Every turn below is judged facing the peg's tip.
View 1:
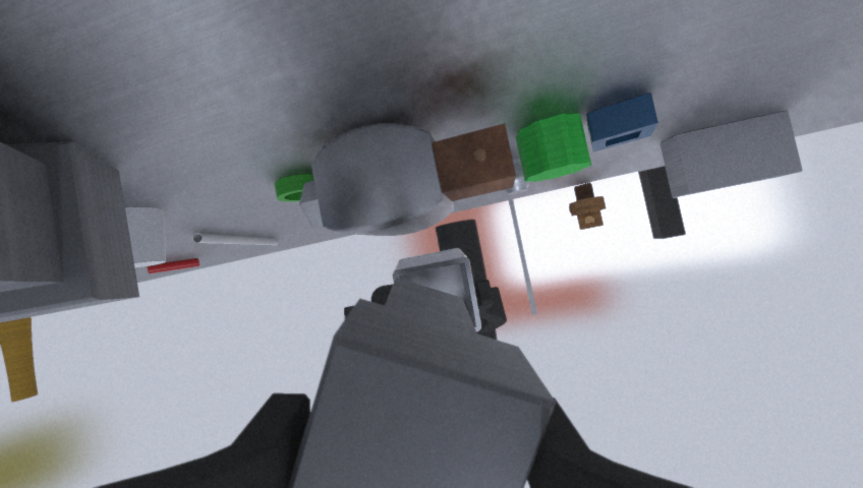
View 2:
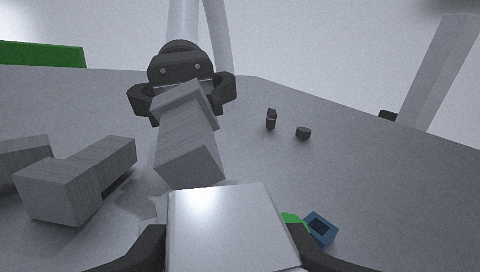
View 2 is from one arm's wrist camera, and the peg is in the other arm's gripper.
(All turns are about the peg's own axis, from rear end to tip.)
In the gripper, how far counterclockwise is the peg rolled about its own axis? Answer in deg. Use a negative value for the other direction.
+16
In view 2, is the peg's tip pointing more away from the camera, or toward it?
Toward
